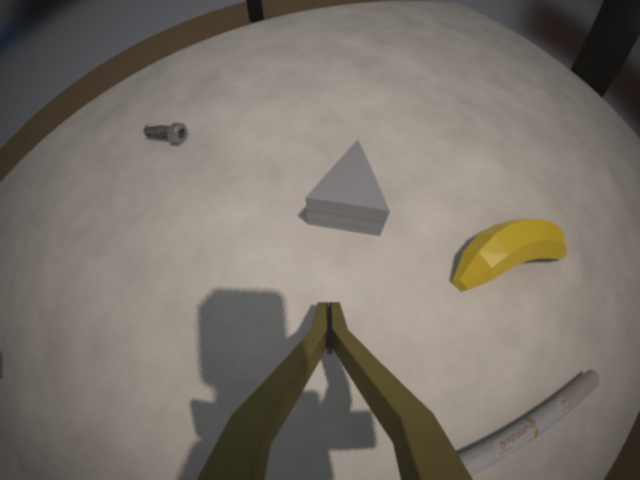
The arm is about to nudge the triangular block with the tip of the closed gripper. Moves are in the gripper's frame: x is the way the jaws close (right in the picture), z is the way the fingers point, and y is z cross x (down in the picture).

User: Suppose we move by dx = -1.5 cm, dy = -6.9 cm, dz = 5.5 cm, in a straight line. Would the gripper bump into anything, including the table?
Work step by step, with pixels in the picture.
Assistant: Path of the gripper's tip: (328, 310) to (304, 171)
Height above the table: 1.5 cm to 1.5 cm
After 5.4 cm, a finger hits the triangular block at (321, 210).
Answer: Yes
